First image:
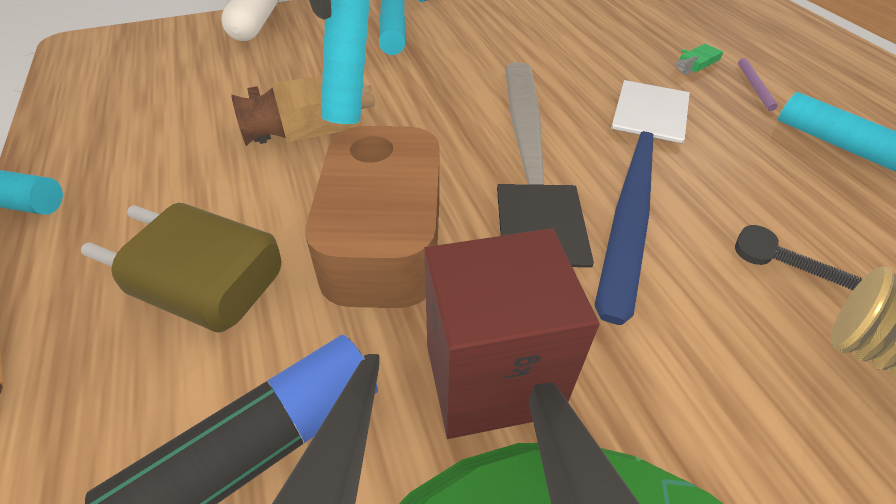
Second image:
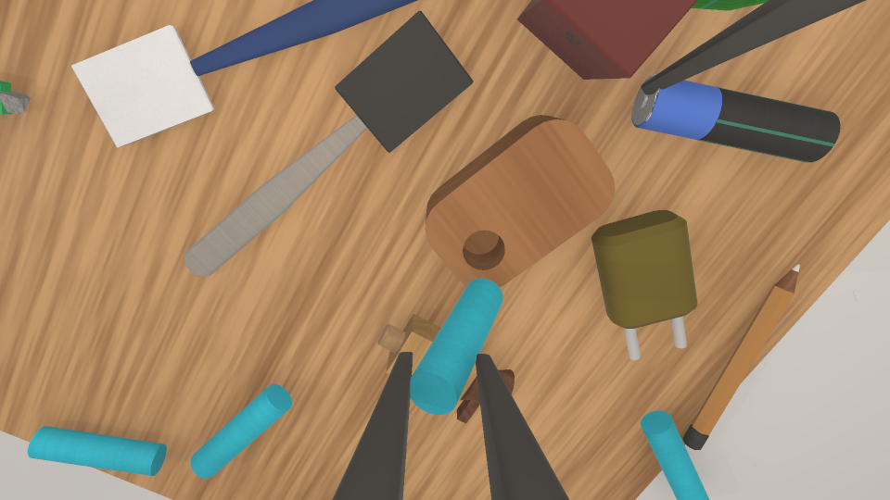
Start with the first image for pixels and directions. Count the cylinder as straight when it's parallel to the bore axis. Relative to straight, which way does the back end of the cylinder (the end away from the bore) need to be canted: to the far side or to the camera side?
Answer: Camera side
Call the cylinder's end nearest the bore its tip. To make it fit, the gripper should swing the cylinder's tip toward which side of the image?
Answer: Right
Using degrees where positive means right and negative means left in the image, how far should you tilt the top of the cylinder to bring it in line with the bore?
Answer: -12°
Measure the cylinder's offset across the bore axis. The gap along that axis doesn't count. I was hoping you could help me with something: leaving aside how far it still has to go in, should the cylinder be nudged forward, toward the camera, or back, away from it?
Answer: forward
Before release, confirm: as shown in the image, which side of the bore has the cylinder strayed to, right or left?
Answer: Left
